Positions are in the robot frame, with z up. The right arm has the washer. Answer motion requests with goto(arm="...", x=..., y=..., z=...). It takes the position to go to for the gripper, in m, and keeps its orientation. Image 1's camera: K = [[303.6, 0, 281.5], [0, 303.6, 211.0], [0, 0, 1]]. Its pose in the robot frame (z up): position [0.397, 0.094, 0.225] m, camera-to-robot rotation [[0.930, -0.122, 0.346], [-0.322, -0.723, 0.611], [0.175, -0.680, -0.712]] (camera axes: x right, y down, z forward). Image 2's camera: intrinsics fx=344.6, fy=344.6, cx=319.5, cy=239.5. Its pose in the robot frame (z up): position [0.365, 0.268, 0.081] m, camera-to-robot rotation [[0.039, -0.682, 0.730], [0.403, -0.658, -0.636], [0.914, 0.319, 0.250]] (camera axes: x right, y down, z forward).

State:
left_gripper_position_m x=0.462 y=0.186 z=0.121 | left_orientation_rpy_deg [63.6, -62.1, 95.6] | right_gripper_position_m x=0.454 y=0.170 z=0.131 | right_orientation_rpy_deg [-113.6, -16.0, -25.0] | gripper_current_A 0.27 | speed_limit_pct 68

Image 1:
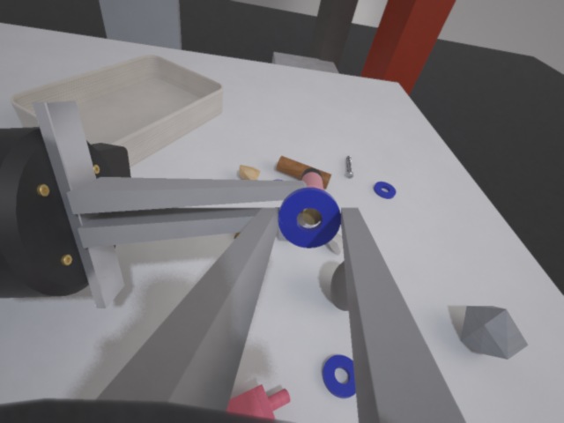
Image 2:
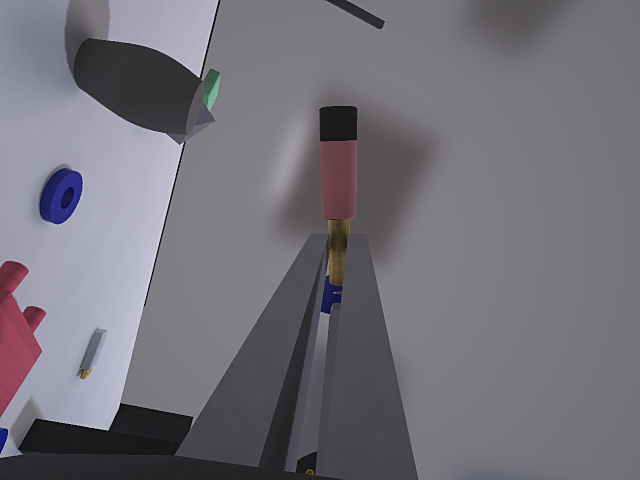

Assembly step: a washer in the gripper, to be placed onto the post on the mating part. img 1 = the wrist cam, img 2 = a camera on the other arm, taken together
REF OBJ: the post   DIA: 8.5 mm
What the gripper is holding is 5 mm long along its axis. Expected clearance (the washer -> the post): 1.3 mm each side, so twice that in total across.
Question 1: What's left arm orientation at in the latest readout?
[63.6, -62.1, 95.6]
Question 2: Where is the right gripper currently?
x=0.454 y=0.170 z=0.131
